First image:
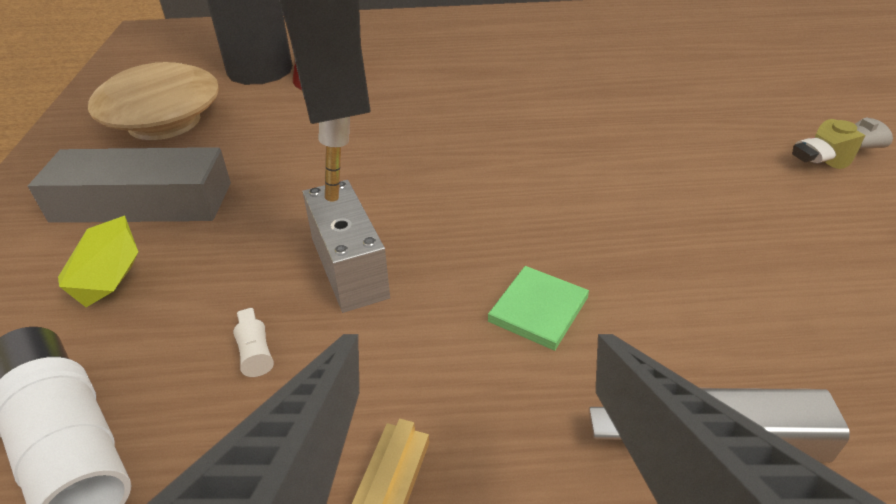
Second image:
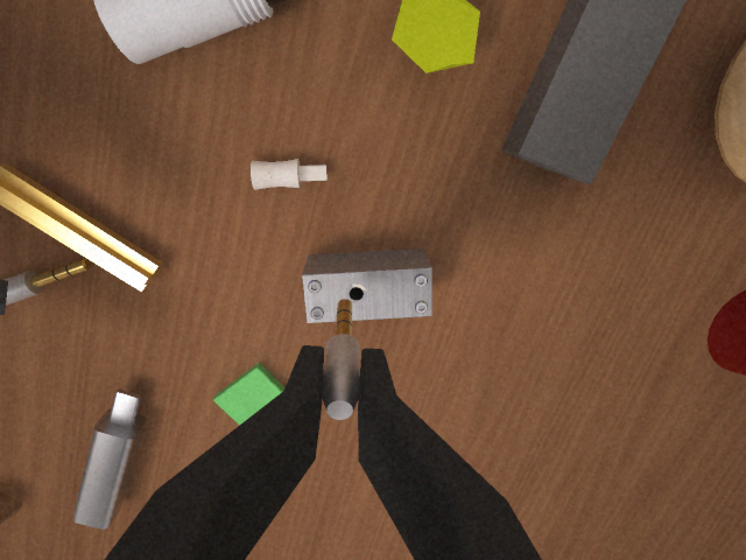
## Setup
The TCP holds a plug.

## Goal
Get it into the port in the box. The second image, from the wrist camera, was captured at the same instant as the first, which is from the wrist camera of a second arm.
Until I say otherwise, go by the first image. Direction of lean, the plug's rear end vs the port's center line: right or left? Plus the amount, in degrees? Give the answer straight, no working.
Right, 9.6°
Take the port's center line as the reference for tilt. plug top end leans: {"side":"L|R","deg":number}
{"side":"R","deg":9.6}
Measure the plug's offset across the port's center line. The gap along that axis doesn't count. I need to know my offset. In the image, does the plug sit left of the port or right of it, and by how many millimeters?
Left of it, 2.3 mm
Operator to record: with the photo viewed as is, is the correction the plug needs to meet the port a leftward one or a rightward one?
Rightward
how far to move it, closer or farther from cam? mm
farther, 5.1 mm
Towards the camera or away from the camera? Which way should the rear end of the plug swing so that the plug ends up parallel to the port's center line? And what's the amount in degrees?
Towards, 0.8°
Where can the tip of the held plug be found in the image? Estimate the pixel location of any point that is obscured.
(331, 199)
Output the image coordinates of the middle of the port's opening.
(341, 224)
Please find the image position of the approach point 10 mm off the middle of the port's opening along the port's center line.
(338, 208)
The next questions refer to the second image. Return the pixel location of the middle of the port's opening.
(356, 293)
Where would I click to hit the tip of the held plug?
(344, 304)
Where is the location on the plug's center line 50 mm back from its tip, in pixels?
(341, 384)
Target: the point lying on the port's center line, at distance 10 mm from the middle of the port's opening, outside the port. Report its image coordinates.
(356, 302)
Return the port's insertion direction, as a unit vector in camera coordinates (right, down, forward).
[-0.03, -0.33, 0.94]
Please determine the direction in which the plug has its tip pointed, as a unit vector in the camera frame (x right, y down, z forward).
[-0.03, -0.49, 0.87]
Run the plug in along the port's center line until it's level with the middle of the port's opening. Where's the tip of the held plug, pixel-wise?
(345, 288)
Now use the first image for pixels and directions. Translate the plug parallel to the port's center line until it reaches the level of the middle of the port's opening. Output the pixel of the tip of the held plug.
(337, 232)
